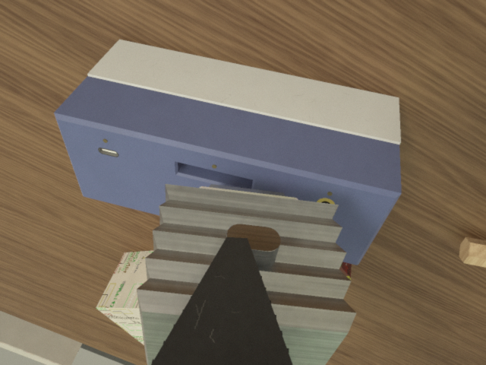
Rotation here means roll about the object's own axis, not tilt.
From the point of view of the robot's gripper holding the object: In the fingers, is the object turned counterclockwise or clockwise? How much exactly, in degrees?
Clockwise, 5.7°
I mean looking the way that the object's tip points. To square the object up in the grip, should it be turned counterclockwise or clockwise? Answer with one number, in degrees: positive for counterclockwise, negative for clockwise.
5.7
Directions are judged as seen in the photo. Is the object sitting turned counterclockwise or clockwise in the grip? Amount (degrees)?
Clockwise, 5.7°
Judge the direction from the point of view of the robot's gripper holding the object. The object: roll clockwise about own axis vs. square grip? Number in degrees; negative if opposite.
5.7
